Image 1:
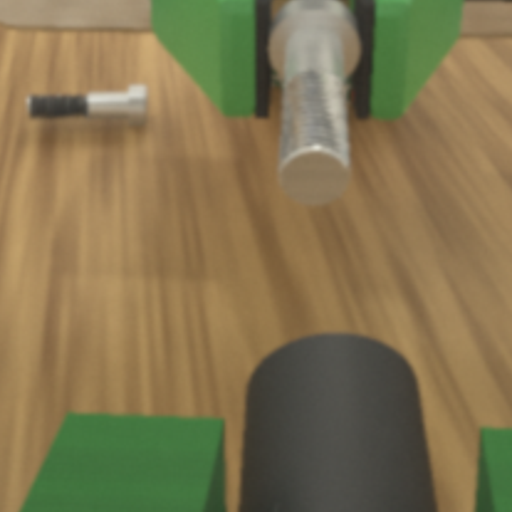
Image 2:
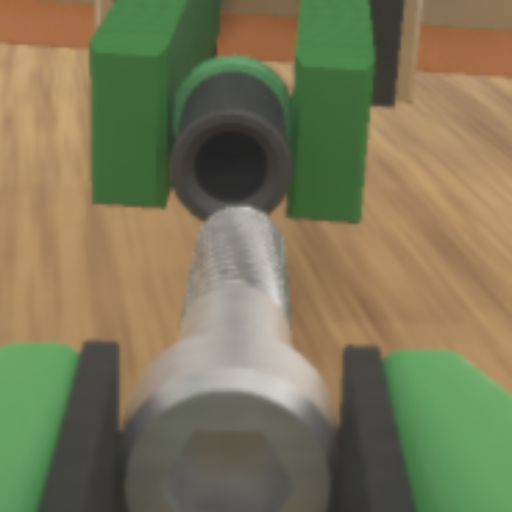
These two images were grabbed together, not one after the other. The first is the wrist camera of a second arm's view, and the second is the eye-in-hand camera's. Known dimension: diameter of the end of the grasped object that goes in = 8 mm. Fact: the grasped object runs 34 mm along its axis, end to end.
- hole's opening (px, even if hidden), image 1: (332,391)
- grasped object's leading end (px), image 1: (314,178)
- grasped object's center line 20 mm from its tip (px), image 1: (314,81)
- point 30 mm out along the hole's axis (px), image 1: (322,168)
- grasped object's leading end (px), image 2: (239,249)
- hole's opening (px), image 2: (230,170)
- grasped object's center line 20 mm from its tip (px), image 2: (234,361)
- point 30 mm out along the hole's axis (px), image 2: (226,282)
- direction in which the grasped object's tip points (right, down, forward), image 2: [0.00, -0.13, 0.99]
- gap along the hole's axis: 26.2 mm
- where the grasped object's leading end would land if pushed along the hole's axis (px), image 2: (240,159)
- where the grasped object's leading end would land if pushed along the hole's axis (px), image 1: (320,379)
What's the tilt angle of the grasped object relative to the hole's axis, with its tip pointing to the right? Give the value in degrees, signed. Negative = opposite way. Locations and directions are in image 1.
-1.0
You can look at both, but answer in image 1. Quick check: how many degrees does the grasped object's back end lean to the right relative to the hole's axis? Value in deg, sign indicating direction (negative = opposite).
1.0
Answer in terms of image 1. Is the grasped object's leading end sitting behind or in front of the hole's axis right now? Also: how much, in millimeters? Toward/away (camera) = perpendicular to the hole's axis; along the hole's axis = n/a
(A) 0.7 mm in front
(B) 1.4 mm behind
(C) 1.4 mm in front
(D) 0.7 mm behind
C
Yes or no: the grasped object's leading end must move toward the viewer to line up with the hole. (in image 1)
no
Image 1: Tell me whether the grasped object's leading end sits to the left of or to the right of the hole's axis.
left
